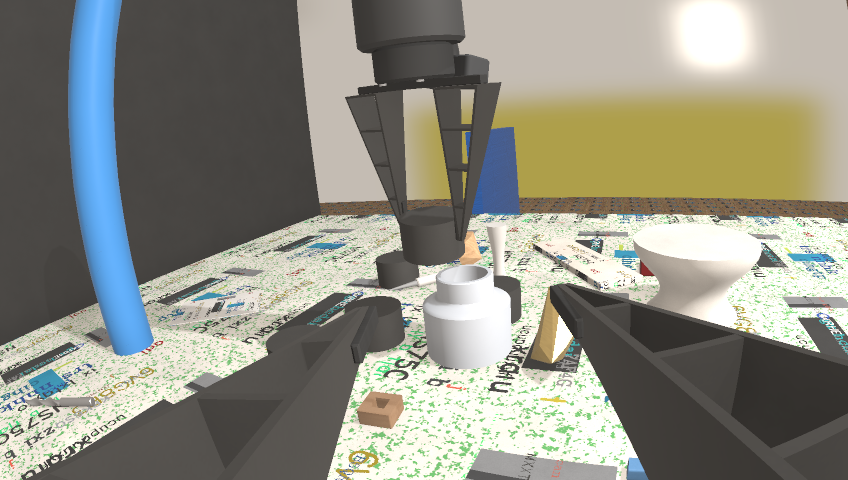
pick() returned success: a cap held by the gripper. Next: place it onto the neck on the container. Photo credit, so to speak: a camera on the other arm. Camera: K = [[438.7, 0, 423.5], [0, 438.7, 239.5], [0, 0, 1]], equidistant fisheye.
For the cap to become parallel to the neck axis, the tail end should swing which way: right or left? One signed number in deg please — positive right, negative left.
0

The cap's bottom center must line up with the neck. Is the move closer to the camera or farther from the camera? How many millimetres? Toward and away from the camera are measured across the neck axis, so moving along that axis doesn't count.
Hard to tell from this view: probably between 21.0 mm closer and 11.0 mm closer. A closer look or another angle would help.

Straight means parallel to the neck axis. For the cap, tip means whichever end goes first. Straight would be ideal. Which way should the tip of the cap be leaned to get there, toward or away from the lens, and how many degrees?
Toward the lens, 6°

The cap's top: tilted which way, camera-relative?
Toward the camera.
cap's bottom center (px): [434, 253]
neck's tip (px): [464, 273]
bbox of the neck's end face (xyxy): [436, 264, 491, 283]
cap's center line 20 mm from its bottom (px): [431, 228]
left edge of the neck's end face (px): [436, 276]
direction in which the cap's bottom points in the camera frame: [0.10, 0.93, 0.35]

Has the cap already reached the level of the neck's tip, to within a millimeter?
no
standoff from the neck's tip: 13.1 mm
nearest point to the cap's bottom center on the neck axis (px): [462, 256]
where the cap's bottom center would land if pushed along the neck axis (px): [435, 269]
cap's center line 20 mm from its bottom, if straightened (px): [431, 227]
